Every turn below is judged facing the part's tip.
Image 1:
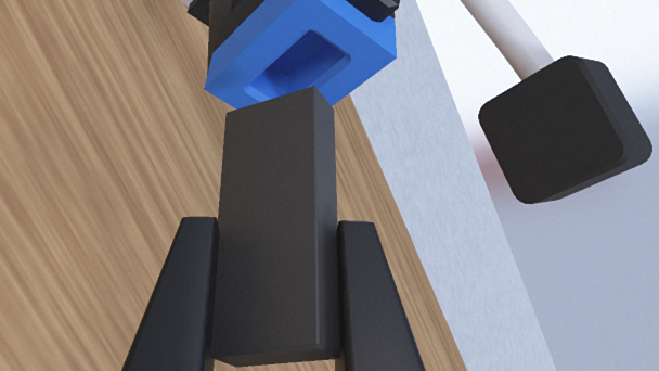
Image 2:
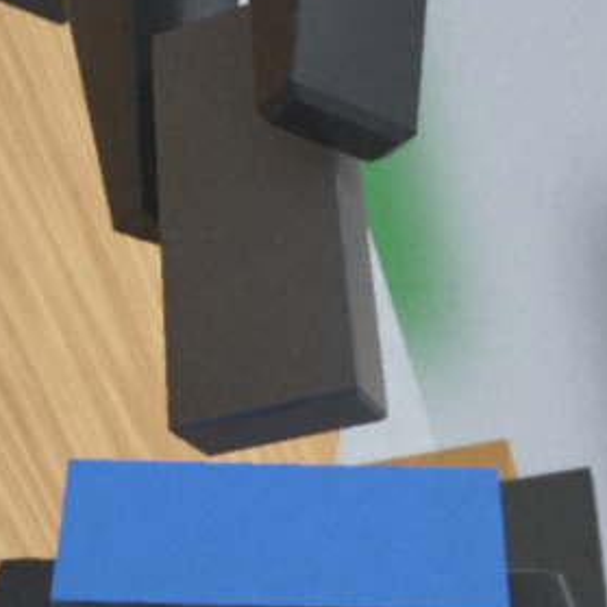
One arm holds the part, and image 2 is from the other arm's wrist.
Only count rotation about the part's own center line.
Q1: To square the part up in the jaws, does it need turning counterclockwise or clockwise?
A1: Counterclockwise
